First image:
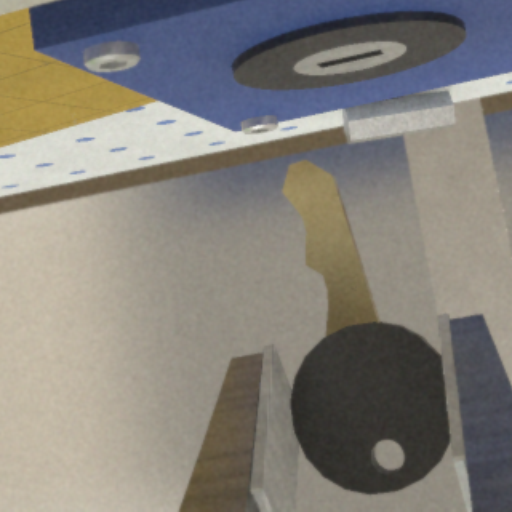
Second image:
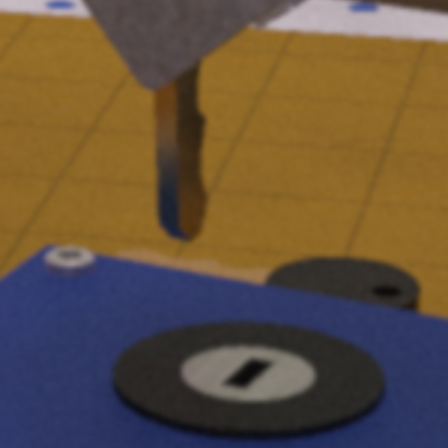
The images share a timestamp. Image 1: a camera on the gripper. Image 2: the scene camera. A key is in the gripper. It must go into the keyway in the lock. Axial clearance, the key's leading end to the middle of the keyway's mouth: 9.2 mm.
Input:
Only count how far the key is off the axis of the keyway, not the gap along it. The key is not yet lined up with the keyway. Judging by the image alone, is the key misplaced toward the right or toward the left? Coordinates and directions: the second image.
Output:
Toward the left
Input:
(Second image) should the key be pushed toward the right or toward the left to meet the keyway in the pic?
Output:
toward the right
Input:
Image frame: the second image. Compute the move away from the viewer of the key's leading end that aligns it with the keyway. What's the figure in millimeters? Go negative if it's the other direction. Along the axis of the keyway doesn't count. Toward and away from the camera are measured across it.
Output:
-14.9
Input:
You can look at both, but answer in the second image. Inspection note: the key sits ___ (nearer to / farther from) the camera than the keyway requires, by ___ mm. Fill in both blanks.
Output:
Farther from, 14.9 mm
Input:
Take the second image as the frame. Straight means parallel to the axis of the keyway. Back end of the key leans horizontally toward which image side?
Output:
Left
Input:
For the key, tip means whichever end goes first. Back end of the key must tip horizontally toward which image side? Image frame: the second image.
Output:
Right
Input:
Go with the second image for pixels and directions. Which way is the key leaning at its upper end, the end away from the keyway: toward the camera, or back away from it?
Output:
Toward the camera
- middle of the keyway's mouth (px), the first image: (350,58)
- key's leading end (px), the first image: (299,163)
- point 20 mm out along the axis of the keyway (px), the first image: (381,226)
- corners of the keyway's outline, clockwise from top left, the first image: (316,63), (380,49), (384,53), (321,67)
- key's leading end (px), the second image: (185,235)
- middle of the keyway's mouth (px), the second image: (248,373)
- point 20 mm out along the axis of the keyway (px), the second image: (253,189)
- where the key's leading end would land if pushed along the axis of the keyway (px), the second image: (183,315)
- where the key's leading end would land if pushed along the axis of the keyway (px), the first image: (287,94)
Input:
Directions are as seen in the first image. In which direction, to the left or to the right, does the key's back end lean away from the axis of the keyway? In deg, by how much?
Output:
right, 7 deg
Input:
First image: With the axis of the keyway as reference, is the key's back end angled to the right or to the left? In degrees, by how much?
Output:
right, 7 deg
